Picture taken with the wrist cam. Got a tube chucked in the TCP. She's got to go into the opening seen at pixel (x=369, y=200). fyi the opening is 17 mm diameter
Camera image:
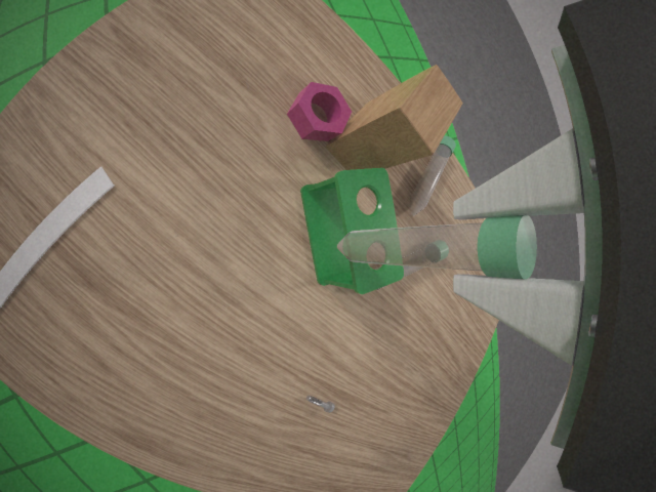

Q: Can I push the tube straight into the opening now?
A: Not yet. Shift the tube 24.3 mm up in the image and 25.8 mm away from the camera. Then push it straight in.
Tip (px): (340, 246)
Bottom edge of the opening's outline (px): (371, 214)
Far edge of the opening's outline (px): (379, 200)
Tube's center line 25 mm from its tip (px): (368, 246)
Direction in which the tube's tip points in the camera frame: [-0.51, 0.00, 0.86]
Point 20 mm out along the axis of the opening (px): (391, 196)
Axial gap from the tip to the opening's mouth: 1.7 mm
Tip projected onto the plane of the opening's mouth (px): (338, 246)
